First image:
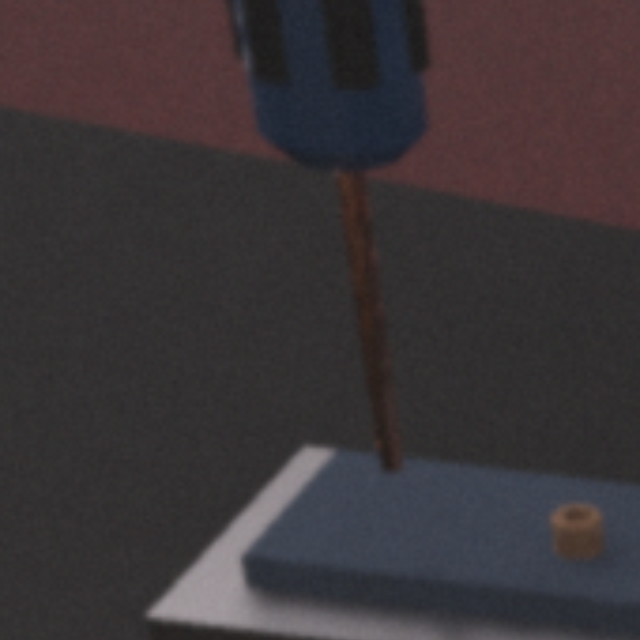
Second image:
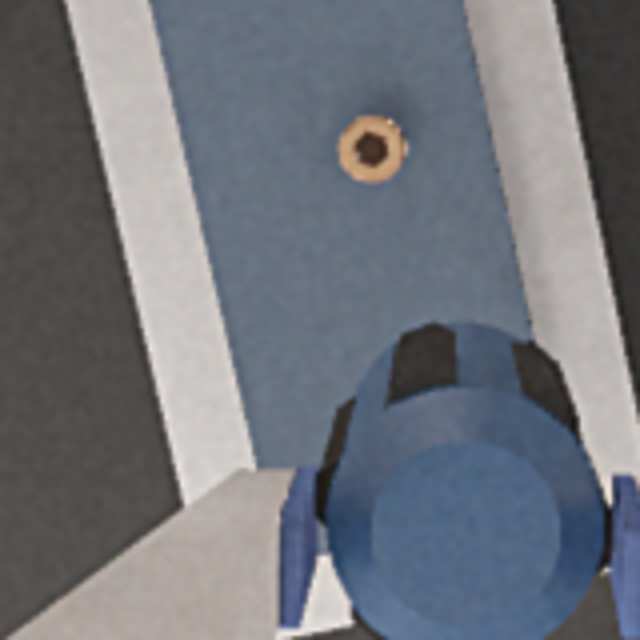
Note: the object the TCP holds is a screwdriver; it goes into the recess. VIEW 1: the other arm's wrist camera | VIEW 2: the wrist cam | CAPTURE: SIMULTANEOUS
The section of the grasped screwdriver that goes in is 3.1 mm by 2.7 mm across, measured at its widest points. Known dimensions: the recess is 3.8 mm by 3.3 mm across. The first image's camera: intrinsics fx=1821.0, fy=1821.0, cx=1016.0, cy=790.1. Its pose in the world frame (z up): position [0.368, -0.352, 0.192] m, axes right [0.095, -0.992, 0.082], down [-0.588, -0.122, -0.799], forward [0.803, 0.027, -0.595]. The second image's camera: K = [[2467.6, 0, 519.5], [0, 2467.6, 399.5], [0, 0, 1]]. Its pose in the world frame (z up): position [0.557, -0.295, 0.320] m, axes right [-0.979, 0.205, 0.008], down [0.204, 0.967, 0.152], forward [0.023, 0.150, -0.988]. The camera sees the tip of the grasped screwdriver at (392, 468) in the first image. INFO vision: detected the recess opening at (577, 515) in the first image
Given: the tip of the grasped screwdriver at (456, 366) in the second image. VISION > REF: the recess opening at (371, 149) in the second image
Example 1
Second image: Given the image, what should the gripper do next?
Move the screwdriver 8.4 mm left and 20.7 mm up in the image. Then push it straight in.
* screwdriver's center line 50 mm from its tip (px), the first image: (334, 57)
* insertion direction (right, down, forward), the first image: [-0.08, 0.80, 0.60]
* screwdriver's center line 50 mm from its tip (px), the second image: (461, 449)
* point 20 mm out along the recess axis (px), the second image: (359, 161)
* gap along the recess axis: 5.8 mm
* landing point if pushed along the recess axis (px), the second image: (457, 358)
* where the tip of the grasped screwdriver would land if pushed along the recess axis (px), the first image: (397, 509)
